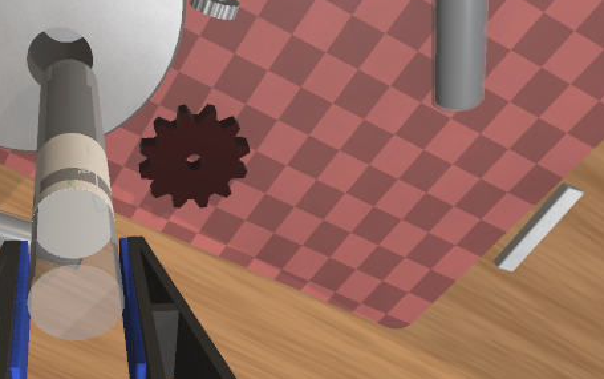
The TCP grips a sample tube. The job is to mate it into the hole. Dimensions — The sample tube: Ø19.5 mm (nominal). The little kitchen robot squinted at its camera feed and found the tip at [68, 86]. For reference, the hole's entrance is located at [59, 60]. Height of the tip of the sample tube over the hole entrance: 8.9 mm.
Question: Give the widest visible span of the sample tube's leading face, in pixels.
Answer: 51

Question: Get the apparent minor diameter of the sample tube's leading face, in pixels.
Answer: 49

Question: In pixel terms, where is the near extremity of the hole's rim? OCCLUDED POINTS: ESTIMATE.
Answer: [63, 27]

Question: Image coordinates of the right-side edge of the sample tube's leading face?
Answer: [94, 88]

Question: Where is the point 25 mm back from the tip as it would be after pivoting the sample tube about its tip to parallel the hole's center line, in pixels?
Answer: [66, 116]

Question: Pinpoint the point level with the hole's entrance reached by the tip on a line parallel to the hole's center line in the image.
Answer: [69, 76]

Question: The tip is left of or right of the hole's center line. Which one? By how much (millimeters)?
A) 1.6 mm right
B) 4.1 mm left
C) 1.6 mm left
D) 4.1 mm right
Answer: D

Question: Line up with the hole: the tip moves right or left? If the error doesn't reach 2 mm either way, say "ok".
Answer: Left

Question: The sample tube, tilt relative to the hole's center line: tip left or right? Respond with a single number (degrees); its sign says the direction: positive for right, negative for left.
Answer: -3

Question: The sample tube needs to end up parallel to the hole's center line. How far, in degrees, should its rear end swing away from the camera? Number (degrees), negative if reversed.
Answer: 2

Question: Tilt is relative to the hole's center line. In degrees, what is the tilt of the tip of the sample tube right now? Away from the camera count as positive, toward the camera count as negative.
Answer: +2°

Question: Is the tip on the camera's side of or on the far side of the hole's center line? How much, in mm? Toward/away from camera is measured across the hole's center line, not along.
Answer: 5.2 mm to the far side

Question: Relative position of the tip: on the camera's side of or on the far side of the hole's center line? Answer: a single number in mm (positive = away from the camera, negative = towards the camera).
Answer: 5.2
